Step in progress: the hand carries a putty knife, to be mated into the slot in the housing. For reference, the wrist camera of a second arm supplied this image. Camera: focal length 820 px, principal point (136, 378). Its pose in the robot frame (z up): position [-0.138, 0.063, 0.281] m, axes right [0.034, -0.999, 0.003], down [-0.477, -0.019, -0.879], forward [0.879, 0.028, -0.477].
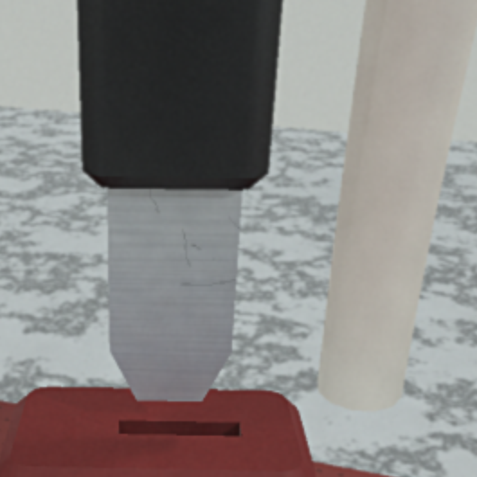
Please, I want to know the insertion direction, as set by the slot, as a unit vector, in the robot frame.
[0.01, 0.00, -1.00]

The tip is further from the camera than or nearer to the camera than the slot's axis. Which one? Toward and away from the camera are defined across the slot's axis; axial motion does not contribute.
Nearer

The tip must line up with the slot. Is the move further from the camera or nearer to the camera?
Further

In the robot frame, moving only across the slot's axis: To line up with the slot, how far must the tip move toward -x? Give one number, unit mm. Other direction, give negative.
-2

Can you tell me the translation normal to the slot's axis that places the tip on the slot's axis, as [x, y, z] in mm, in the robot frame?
[2.3, -1.7, 0.0]

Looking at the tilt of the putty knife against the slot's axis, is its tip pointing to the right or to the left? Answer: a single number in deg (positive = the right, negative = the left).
0

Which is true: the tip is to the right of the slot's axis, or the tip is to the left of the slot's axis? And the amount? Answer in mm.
Left, 2 mm

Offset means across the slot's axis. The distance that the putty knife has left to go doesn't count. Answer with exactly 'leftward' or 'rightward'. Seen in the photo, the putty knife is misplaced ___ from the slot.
leftward

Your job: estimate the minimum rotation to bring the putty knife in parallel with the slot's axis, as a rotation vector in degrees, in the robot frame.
[0, 0, 0]

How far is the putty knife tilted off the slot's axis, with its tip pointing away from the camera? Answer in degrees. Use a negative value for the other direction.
0

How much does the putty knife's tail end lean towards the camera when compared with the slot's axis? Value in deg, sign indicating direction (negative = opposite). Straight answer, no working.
0
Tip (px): (169, 398)
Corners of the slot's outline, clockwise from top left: (119, 420), (239, 422), (241, 436), (118, 434)
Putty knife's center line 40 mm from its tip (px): (176, 104)
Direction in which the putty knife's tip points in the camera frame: [0.00, 0.87, 0.49]
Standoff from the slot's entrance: 6 mm
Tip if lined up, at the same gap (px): (180, 390)
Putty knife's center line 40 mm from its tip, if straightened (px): (176, 104)
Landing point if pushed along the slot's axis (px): (168, 436)
